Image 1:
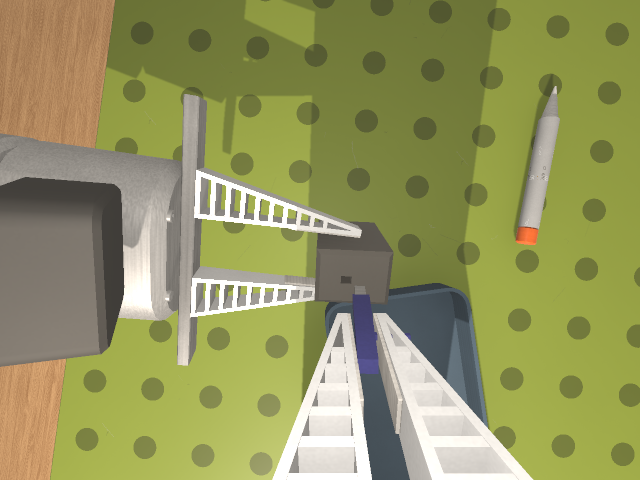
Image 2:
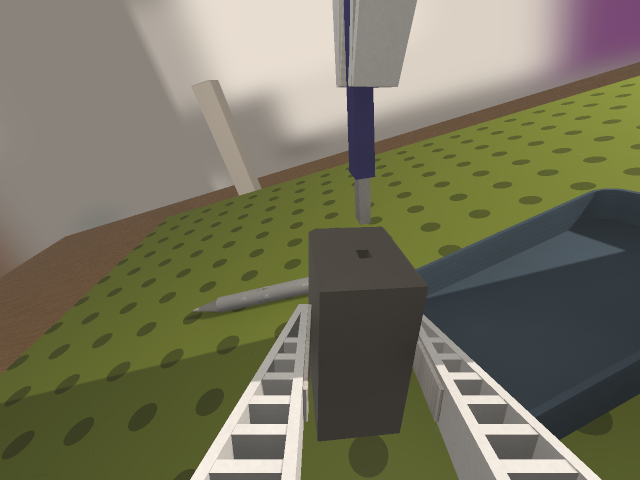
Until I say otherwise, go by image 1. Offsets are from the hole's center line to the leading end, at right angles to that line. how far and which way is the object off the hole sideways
4.6 mm right

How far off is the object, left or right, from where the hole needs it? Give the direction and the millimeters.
4.6 mm right

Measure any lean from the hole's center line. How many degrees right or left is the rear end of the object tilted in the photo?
2.9° left.

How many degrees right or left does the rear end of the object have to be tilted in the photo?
2.9° right.

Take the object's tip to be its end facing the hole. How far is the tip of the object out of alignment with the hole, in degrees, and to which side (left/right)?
2.9 degrees, right

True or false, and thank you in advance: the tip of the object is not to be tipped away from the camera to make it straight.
True

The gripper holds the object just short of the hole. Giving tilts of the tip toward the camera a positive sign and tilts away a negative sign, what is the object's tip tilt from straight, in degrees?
-7.8°

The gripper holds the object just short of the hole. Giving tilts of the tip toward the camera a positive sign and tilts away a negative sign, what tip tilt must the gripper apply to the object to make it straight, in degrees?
+7.8°

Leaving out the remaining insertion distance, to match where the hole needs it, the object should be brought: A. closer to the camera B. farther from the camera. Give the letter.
A

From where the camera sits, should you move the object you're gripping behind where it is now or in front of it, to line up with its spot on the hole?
In front
